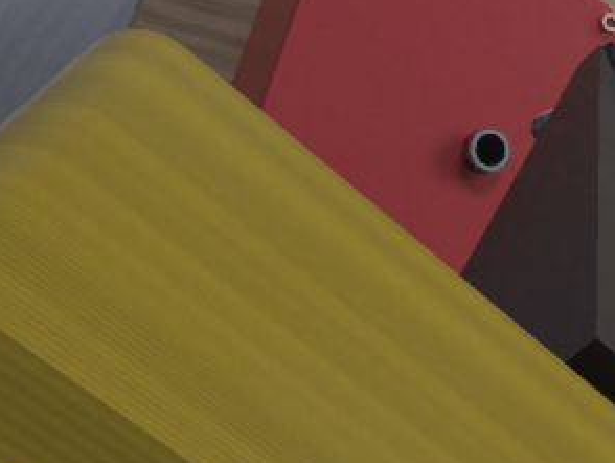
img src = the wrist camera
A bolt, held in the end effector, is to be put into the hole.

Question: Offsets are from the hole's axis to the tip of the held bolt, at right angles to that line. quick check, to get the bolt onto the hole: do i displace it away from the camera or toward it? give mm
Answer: away from the camera, 2.4 mm

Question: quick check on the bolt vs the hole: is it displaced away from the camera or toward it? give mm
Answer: toward the camera, 2.4 mm

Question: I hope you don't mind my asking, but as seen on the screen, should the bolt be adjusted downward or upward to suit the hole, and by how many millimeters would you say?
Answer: Downward, 1.1 mm

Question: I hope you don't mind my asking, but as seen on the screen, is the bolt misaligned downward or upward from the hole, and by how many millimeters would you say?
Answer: Upward, 1.1 mm

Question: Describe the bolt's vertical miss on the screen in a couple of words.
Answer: Too far up
